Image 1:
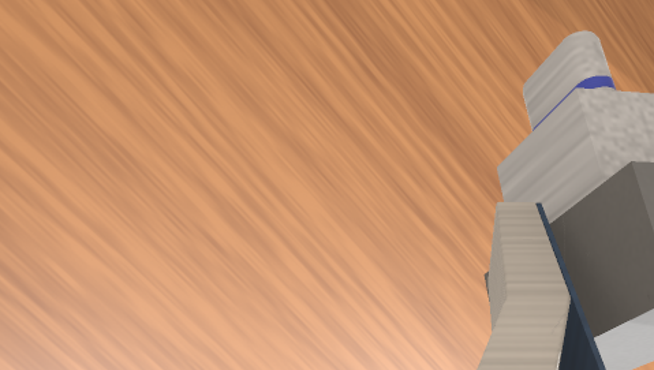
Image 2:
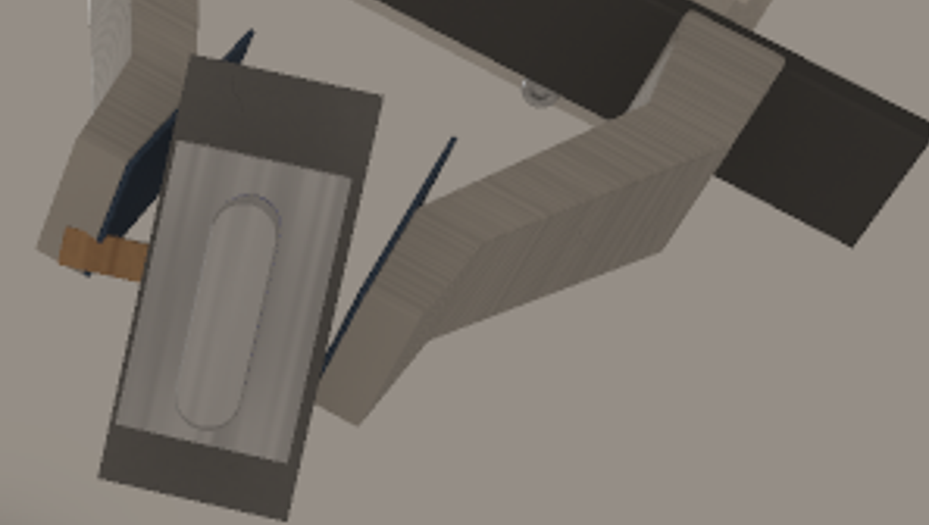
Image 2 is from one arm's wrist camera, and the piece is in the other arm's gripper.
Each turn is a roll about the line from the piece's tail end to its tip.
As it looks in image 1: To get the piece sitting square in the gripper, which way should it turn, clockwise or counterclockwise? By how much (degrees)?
Counterclockwise, 16°

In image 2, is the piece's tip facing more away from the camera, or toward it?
Toward

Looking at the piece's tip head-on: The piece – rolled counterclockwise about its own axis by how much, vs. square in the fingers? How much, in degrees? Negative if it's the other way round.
16
